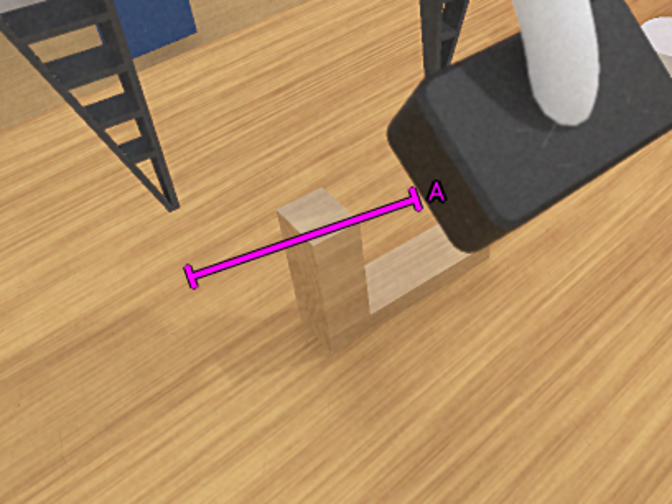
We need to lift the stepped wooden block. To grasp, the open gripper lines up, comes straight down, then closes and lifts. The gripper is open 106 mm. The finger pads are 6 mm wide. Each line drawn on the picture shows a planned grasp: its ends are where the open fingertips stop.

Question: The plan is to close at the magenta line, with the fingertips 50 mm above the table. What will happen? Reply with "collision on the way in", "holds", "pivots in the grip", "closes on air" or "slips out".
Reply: holds
